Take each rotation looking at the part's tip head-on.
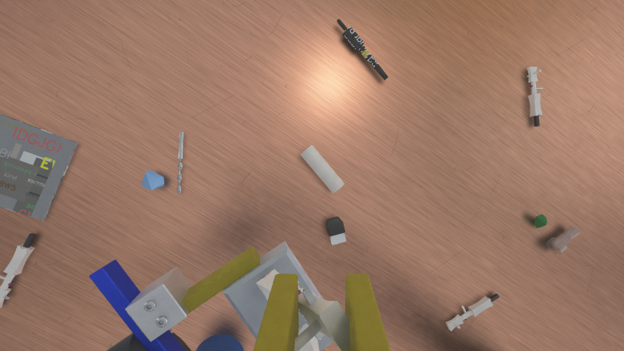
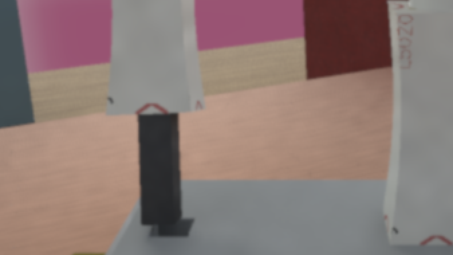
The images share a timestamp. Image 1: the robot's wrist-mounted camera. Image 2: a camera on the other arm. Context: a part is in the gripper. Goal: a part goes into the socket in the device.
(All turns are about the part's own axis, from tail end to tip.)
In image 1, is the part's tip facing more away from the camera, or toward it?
away

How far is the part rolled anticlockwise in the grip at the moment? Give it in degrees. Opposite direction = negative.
-35
